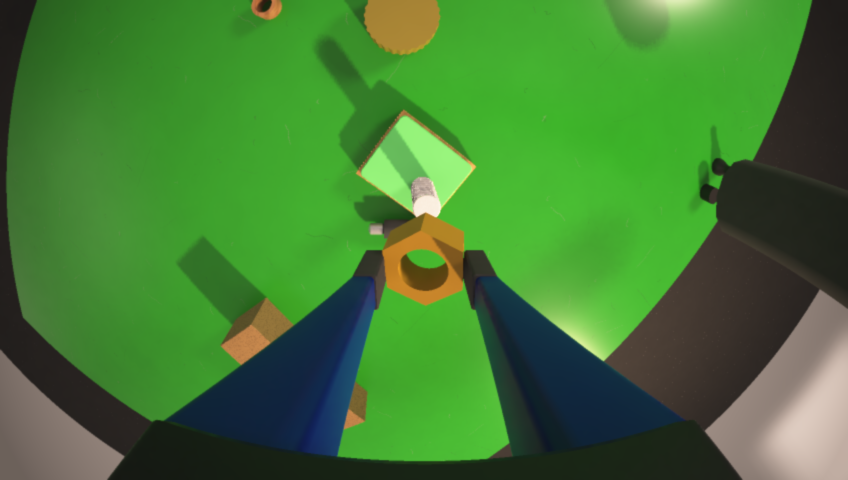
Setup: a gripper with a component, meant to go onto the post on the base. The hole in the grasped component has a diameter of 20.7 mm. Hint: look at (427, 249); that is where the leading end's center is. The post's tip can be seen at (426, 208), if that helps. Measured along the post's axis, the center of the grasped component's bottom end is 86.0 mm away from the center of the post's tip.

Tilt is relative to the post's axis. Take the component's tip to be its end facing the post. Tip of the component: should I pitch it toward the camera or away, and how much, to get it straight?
Away, 4°
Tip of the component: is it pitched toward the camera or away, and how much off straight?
Toward, 4°
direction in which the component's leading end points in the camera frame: [0.12, -0.48, 0.87]
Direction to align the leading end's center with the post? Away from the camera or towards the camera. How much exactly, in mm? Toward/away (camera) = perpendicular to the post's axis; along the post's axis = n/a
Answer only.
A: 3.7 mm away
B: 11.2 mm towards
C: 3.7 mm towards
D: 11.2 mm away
D
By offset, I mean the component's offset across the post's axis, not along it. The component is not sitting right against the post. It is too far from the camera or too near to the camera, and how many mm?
Too near to the camera, by 11.2 mm.
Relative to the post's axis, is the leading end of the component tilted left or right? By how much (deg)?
right, 11°
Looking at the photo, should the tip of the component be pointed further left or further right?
It should be pointed further left.
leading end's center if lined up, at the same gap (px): (439, 269)
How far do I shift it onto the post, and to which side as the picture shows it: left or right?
3.4 mm to the right
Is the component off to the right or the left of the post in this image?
The left
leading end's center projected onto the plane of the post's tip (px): (418, 194)
